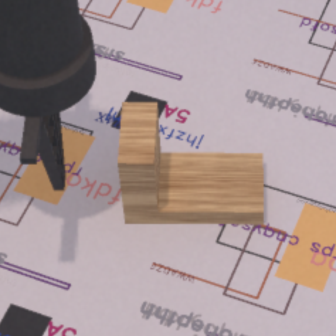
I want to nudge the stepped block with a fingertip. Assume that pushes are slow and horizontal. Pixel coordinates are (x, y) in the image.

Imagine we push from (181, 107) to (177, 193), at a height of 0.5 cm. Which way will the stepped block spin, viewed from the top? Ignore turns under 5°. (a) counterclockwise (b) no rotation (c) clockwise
c
